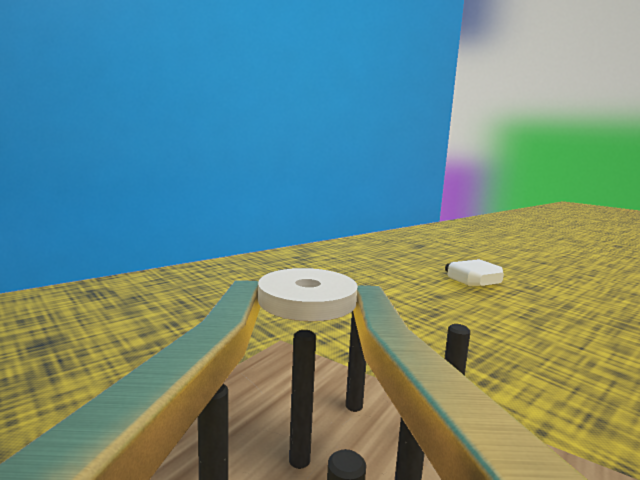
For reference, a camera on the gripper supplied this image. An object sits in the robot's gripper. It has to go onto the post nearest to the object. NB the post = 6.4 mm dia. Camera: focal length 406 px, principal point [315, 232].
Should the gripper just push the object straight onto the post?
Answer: Not yet. Shift the object 3.6 mm towards the camera. Then guide it straight on.

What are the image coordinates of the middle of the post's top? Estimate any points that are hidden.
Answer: [305, 333]

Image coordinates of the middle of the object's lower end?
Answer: [307, 301]

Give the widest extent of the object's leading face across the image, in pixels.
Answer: 98 px

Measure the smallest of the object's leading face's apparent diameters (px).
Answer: 37 px

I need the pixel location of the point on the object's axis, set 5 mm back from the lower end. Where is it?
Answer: [307, 284]

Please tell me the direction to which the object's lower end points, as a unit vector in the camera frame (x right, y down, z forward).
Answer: [-0.04, 0.98, 0.21]

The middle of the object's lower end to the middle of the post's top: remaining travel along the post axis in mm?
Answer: 8.0 mm

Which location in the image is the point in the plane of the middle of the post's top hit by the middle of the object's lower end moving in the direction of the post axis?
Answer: [306, 327]

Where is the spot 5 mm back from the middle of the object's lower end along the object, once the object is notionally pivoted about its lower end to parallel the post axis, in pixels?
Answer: [307, 284]
